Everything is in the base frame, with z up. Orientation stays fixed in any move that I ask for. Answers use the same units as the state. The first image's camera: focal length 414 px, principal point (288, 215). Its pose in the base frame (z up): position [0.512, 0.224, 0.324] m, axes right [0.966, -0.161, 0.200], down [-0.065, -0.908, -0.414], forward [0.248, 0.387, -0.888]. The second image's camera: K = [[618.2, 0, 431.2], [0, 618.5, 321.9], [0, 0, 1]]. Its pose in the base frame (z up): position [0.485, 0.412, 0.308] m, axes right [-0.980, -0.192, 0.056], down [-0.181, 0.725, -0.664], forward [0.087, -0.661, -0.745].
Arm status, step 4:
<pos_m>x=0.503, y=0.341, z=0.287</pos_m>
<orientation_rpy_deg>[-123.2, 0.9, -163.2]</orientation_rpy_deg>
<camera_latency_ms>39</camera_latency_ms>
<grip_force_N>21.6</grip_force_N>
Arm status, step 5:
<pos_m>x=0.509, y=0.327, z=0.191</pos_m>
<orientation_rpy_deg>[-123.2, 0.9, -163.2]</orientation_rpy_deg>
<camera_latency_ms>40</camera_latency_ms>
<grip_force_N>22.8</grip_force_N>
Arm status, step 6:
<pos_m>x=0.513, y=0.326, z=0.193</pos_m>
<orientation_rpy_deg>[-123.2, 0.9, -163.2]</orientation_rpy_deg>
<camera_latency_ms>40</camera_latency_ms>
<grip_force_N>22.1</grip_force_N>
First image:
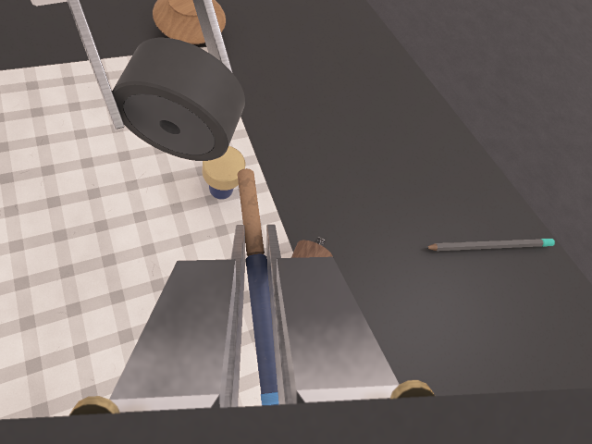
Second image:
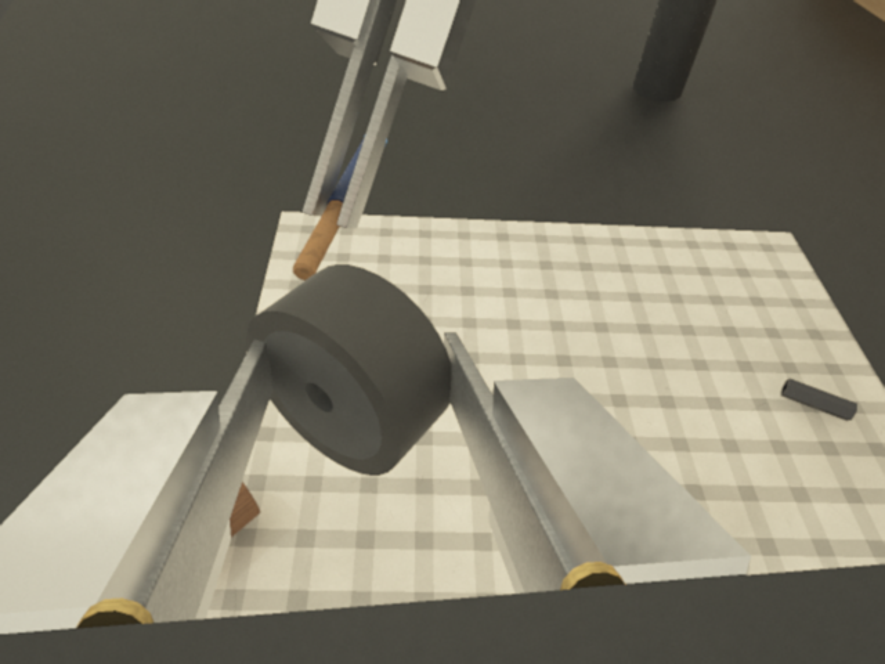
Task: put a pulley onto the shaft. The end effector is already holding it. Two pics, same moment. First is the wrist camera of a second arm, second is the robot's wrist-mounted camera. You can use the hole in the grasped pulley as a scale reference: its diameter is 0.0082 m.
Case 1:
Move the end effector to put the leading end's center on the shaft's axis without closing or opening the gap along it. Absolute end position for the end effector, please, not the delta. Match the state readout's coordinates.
x=0.539, y=0.326, z=0.194

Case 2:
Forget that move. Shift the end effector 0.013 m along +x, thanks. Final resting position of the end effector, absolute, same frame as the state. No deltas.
x=0.526, y=0.326, z=0.193
